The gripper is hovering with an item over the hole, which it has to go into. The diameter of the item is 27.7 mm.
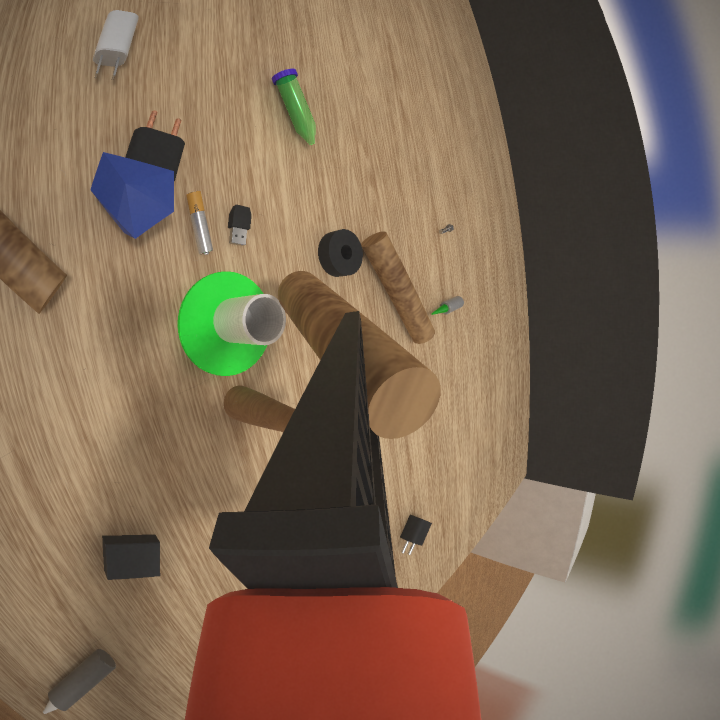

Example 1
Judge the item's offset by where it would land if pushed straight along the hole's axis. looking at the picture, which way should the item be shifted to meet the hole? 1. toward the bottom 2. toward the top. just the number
1

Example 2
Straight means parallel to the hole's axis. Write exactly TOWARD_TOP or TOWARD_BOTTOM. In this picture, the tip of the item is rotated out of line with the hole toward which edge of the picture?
TOWARD_TOP

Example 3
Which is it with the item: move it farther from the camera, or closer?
Move it closer to the camera, 15.9 mm.

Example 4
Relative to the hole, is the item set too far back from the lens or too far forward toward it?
Too far back from the lens, 15.9 mm.

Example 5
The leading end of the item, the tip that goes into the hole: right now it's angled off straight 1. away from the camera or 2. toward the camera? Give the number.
1

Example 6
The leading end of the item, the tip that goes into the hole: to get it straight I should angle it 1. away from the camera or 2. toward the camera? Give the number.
2
